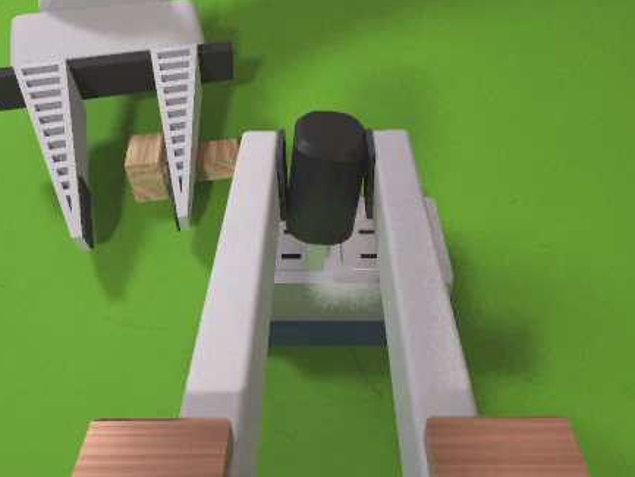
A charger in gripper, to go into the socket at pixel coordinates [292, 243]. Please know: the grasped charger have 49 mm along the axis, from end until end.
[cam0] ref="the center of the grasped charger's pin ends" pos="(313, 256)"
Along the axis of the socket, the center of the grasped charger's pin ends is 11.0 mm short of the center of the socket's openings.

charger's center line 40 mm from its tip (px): (328, 155)
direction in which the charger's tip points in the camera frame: [-0.12, 0.84, 0.52]
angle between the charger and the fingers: 93°
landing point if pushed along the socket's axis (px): (314, 279)
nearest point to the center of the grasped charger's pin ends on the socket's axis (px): (291, 221)

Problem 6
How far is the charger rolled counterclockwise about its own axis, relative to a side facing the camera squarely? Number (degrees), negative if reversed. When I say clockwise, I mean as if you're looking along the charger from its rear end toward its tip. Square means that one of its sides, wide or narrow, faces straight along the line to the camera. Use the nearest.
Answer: 5

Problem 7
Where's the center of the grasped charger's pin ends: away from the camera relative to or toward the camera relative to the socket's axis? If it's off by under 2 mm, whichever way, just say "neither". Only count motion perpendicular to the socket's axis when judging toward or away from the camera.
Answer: toward

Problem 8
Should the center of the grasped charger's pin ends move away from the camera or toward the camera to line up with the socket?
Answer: away

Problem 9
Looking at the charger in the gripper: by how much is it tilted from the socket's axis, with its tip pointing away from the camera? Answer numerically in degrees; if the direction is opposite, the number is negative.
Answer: -2
